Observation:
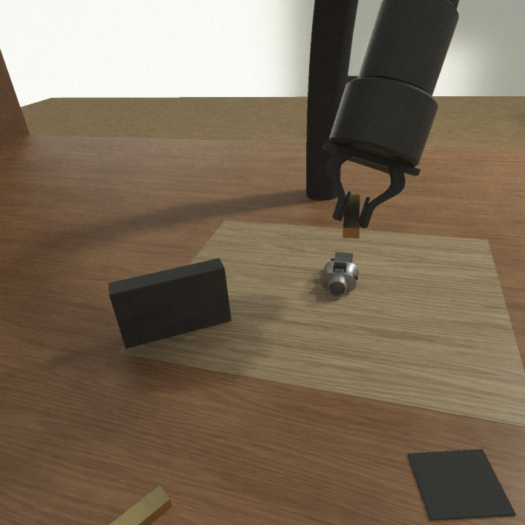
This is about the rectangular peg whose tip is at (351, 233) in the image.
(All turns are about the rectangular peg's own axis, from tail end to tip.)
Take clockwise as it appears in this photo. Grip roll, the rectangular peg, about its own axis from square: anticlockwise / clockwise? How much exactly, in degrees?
anticlockwise, 18.3 degrees

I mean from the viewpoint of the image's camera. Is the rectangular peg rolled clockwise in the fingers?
no
